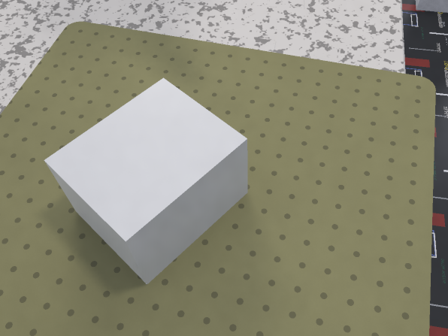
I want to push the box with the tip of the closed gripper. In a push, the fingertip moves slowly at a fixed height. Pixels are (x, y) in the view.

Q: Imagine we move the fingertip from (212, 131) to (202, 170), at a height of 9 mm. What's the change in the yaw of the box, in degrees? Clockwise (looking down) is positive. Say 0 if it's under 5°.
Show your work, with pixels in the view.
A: In the view, it goes mostly down.
The center of mass is at (155, 177). Projected to the push's height, it's at (160, 195).
The push's line passes right of the center of mass.
Pushing down, right of the center of mass, turns it clockwise.
Answer: 10
